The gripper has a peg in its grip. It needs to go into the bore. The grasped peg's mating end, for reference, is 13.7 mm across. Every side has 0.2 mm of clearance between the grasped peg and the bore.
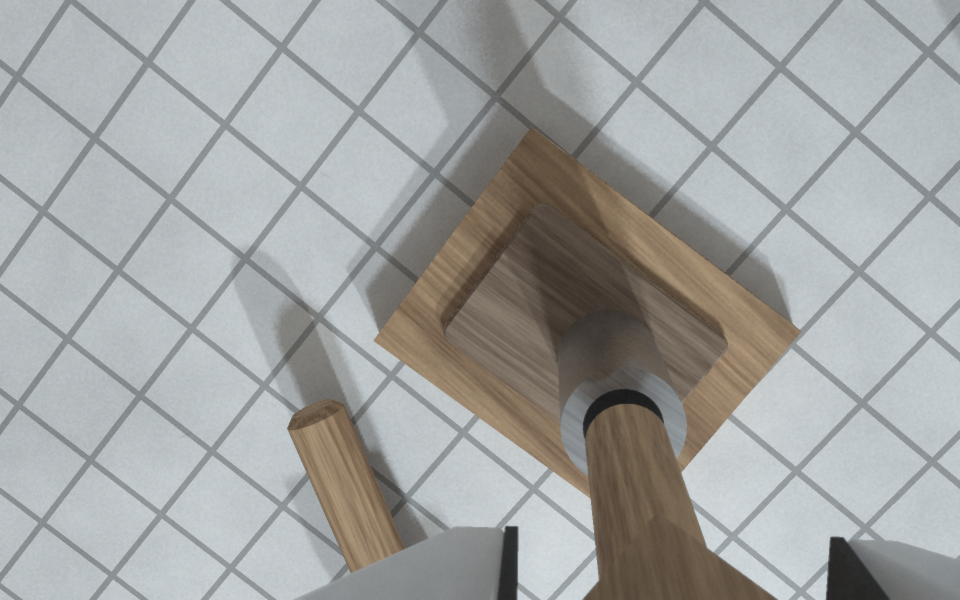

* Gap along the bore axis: 6.2 mm
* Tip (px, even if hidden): [625, 439]
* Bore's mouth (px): [623, 427]
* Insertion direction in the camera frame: [0.07, -0.20, 0.98]
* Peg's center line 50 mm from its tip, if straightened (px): [659, 586]
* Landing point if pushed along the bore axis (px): [623, 427]
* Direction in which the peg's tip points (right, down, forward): [0.07, -0.20, 0.98]
